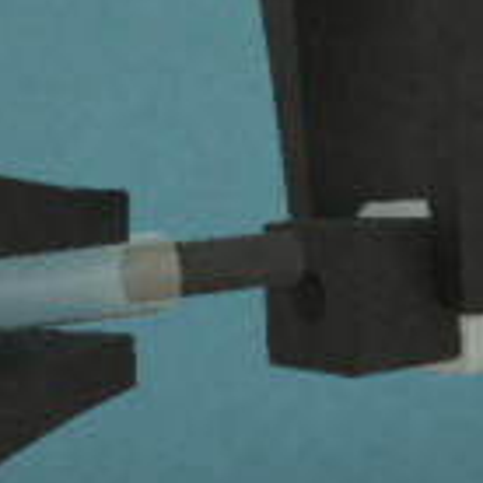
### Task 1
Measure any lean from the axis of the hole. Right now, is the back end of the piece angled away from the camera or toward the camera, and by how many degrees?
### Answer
Away from the camera, 10 degrees

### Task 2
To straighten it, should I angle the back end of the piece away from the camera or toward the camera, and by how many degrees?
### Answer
Toward the camera, 10 degrees

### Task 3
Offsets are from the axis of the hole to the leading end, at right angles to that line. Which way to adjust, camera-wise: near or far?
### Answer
Far.

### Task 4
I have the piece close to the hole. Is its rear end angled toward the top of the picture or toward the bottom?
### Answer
Bottom

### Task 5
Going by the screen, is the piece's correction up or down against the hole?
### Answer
The correction is down on the screen.

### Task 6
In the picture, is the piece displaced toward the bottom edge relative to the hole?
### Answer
No

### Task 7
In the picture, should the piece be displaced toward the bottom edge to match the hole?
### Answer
Yes
